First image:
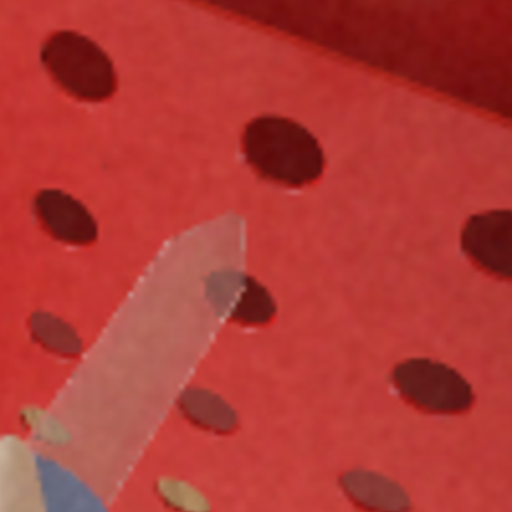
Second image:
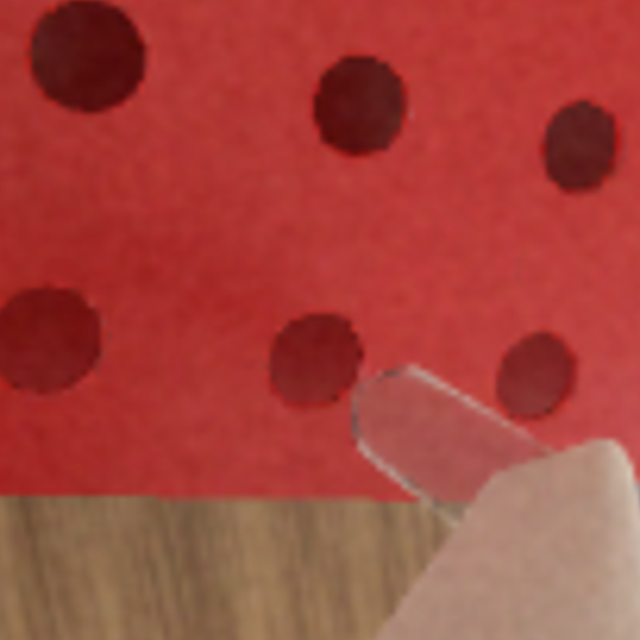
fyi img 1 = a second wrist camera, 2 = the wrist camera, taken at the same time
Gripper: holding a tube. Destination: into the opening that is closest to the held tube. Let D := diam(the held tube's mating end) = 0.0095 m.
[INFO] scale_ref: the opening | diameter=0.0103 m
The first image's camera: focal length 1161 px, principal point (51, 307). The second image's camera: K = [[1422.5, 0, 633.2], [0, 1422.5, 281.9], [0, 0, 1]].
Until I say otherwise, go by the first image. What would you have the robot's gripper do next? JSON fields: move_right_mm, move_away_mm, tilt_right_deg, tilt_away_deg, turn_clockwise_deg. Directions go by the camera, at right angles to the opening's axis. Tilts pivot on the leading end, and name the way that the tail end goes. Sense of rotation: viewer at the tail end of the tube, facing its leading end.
{"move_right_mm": 0.2, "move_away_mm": -0.2, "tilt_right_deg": 0, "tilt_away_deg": 0, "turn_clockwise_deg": 0}
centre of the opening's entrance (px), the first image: (280, 155)
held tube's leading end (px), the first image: (234, 220)
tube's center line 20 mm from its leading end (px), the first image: (152, 345)
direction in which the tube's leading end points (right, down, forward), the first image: [0.50, -0.66, 0.56]
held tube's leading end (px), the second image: (364, 391)
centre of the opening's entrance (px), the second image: (317, 361)
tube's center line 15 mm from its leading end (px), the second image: (430, 437)
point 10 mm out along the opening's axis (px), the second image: (354, 387)
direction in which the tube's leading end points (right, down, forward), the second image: [-0.54, -0.21, 0.82]
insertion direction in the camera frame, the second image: [-0.54, -0.21, 0.82]
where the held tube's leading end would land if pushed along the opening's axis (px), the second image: (319, 360)
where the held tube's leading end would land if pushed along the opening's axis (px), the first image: (277, 155)
